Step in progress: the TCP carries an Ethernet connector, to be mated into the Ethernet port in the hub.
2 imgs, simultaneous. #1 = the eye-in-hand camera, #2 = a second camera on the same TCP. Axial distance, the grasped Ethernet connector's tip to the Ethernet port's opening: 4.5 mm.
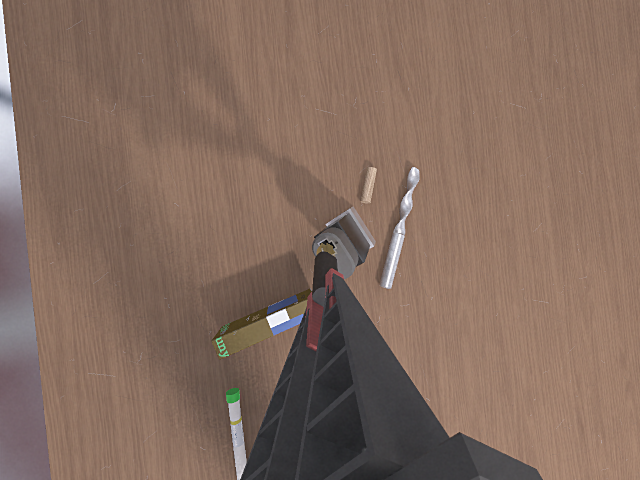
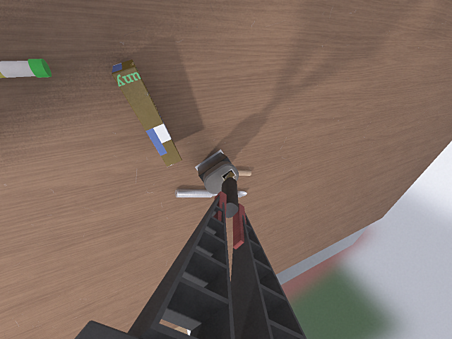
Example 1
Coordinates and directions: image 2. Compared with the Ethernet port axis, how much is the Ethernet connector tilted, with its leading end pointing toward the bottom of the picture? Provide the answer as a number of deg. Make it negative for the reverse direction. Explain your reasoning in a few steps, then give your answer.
Leading end at [229, 176]
50 mm back along its center line: [229, 205]
If it were straight, that would be at [242, 191]
The difference has a component of 14.6 px toward the bottom of the picture
At about 1.2 px/mm, that's 14.6 / 1.2 = 12.2 mm
Its rear end leans asin(12.2 / 50) = 14° that way, so its leading end points toward the top of the picture
Answer: -14
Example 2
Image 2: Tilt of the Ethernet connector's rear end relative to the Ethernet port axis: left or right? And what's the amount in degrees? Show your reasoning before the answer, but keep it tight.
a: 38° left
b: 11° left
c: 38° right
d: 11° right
Leading end at [229, 176]
50 mm back along its center line: [229, 205]
If it were straight, that would be at [242, 191]
The difference has a component of 12.0 px left
At about 1.24 px/mm, that's 12.0 / 1.24 = 9.7 mm
Its rear end leans asin(9.7 / 50) = 11° that way, so its leading end points right
Answer: b
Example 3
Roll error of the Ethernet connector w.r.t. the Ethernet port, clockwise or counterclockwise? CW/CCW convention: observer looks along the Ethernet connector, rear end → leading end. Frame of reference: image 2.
counterclockwise
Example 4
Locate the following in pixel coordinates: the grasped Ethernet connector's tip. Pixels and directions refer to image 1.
[325, 250]
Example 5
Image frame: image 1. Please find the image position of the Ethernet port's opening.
[327, 248]
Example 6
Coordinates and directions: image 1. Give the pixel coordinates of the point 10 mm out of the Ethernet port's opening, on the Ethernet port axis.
[323, 252]
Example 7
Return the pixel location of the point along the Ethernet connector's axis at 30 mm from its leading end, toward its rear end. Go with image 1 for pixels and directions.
[325, 272]
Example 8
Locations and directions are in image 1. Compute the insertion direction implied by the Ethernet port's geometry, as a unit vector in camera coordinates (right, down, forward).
[0.28, -0.25, 0.93]
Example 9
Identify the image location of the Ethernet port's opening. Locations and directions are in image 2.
[228, 175]
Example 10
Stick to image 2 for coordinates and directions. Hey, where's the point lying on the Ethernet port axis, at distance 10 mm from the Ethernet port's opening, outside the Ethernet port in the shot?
[230, 177]
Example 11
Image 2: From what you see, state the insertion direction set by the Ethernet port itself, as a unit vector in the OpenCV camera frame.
[-0.18, -0.20, 0.96]
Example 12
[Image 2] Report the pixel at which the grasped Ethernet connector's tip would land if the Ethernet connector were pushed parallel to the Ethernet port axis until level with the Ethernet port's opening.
[228, 175]
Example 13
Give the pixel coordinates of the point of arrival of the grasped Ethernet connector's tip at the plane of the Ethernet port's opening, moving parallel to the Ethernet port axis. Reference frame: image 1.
[327, 248]
